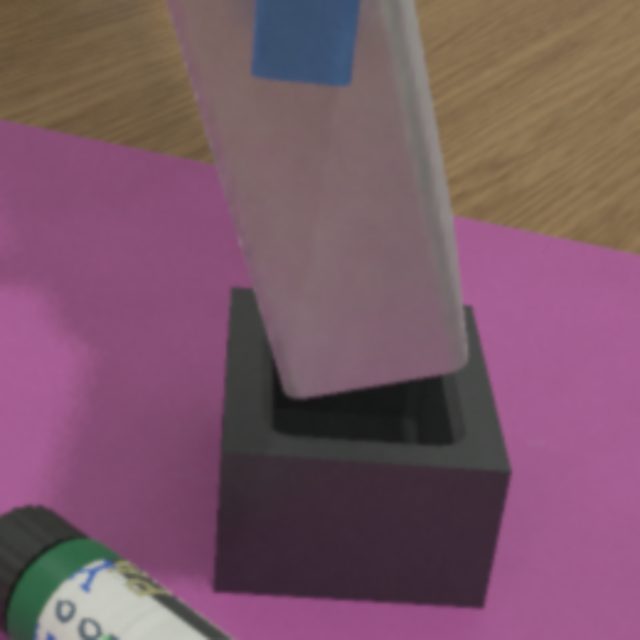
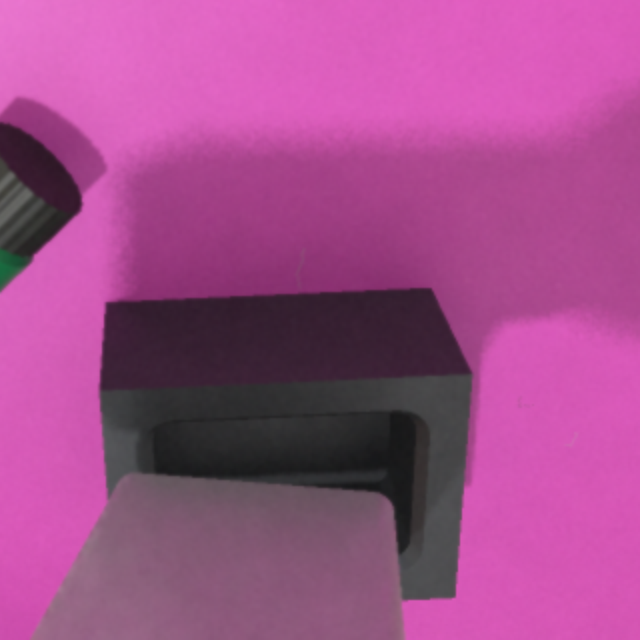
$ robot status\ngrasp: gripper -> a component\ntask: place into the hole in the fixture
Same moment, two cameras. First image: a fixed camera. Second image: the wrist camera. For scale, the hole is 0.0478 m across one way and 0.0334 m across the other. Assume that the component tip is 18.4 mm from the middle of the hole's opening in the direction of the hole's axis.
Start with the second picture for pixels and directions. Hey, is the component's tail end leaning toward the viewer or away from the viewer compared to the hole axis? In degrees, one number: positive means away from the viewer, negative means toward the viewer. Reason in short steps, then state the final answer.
Leading end at (250, 574)
10 mm back along its center line: (244, 603)
If it were straight, that would be at (255, 620)
The difference has a component of 15.6 px toward the viewer
At about 4.77 px/mm, that's 15.6 / 4.77 = 3.3 mm
Its tail end leans asin(3.3 / 10) = 19° that way, so its leading end points away from the viewer
Answer: -19
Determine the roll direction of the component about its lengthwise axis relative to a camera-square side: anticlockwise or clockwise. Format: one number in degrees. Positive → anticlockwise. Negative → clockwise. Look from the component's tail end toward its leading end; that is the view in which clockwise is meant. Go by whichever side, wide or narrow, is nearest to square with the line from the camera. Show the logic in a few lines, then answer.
Across its leading end, its midline runs from (115, 562) to (391, 588)
Square to the camera, that would run from (117, 540) to (388, 610)
So it's rolled about 9° anticlockwise
Answer: 9
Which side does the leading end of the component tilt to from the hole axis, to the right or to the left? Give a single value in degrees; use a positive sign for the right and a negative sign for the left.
8
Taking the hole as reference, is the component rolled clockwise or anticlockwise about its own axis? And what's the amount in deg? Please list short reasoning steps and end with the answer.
Across its leading end, its midline runs from (115, 562) to (391, 588)
Matched to the hole, that would run from (115, 567) to (391, 583)
So it's rolled about 2° clockwise
Answer: clockwise, 2°
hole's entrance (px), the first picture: (359, 371)
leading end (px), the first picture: (372, 303)
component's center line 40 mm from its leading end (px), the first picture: (325, 104)
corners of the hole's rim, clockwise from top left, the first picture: (272, 308), (434, 321), (457, 441), (273, 429)
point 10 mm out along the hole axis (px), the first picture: (365, 324)
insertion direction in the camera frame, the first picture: [-0.10, 0.80, 0.60]
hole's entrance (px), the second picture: (285, 499)
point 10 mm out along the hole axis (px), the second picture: (292, 538)
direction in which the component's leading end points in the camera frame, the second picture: [0.16, -0.08, 0.98]
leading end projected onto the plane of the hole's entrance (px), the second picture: (241, 501)
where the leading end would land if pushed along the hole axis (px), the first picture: (361, 392)
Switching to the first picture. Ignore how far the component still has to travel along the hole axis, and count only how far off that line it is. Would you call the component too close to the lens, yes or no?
Yes
